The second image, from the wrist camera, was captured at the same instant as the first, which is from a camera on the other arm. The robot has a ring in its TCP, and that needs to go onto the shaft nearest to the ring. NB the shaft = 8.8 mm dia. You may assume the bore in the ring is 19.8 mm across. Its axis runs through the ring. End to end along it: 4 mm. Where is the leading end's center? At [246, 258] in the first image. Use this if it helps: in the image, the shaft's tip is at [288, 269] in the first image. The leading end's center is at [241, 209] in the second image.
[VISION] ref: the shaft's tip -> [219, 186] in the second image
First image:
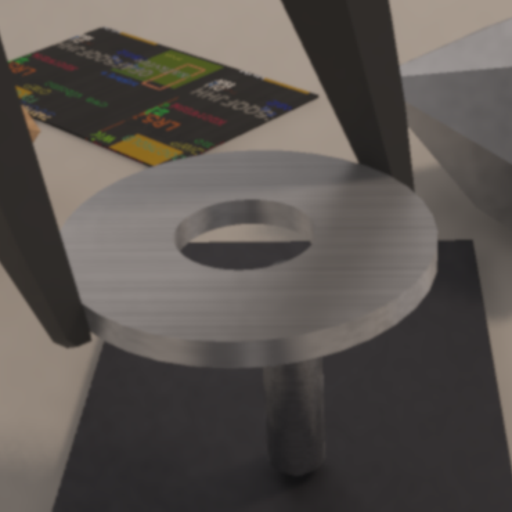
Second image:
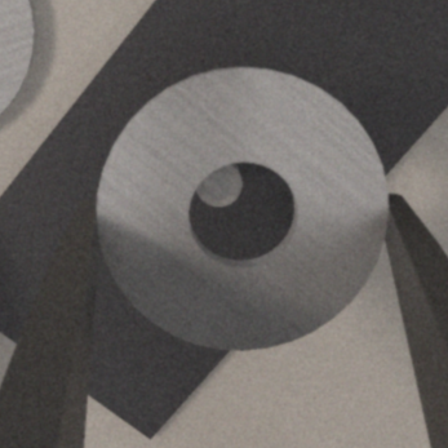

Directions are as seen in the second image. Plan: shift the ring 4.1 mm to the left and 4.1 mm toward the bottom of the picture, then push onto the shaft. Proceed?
No. That move goes the wrong way. Move the ring 4.1 mm to the left and 4.1 mm toward the top of the picture. Then push it straight on.
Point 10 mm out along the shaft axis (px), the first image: [285, 206]
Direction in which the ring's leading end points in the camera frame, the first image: [0.06, 0.89, 0.45]
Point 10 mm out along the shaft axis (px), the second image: [221, 199]
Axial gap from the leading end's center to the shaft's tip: 1.4 mm
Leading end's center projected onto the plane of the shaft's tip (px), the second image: [240, 207]
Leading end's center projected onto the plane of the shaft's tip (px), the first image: [247, 267]
